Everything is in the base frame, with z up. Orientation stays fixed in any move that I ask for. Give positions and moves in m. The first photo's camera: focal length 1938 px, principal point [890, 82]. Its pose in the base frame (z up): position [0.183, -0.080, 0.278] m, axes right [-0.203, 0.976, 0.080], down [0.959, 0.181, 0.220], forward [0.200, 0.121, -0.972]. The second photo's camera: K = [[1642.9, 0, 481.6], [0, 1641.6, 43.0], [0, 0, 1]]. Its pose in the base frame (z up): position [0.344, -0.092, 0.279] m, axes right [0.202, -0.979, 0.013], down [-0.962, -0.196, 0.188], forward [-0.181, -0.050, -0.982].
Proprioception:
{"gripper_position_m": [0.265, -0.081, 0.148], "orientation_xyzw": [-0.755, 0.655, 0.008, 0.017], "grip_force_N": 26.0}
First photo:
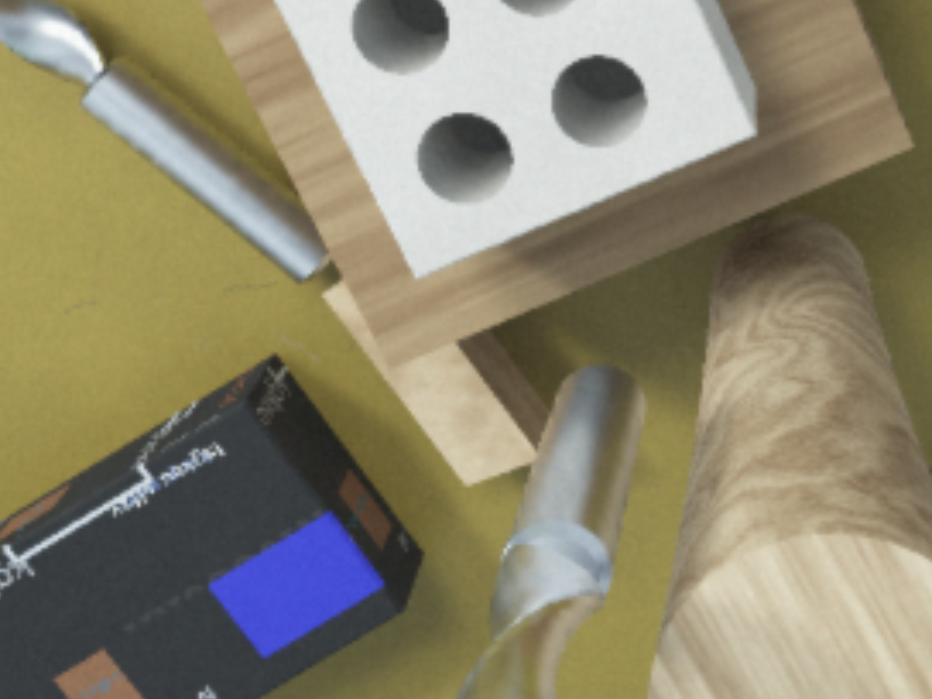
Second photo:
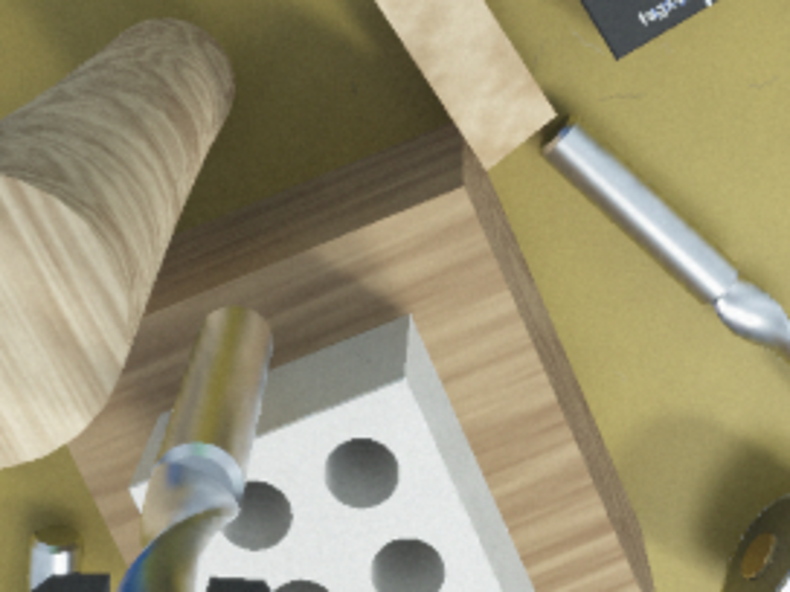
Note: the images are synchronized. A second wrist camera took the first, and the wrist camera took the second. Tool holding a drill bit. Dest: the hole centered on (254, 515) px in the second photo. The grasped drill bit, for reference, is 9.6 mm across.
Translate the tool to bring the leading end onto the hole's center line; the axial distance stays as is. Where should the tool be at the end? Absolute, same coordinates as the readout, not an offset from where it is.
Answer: [0.235, -0.087, 0.148]

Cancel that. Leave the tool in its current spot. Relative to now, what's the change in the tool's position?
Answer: [0.000, 0.000, 0.000]
